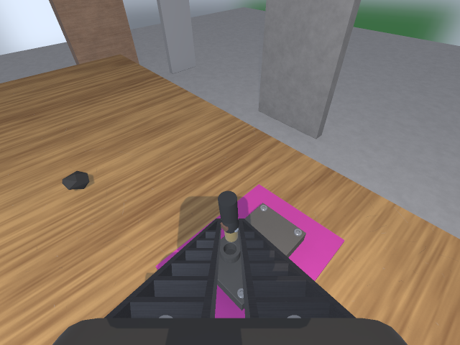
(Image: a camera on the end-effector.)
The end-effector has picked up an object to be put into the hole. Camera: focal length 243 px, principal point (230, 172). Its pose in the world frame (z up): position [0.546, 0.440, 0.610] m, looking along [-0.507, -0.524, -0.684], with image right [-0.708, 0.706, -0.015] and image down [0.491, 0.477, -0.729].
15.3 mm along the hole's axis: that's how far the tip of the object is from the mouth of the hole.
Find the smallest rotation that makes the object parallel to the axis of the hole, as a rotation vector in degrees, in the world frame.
[1, -5, 0]
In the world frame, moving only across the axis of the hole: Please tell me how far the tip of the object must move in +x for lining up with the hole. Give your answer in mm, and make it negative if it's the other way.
+2
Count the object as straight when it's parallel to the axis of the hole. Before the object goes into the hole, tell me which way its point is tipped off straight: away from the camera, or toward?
Away
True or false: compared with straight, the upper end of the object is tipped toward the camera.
True
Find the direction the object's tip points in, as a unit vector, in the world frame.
[-0.08, -0.02, -1.00]
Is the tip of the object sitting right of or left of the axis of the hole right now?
Right
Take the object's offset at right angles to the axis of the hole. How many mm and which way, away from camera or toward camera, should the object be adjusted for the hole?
1 mm toward the camera.
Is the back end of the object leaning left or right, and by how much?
Left, 2°
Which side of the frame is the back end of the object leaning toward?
Left
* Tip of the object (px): (231, 236)
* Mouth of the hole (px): (230, 248)
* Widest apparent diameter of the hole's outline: 13 px
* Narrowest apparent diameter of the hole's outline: 12 px
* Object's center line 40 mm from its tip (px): (228, 207)
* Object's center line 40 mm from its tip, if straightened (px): (230, 203)
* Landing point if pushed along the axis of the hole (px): (231, 246)
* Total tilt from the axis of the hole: 5°
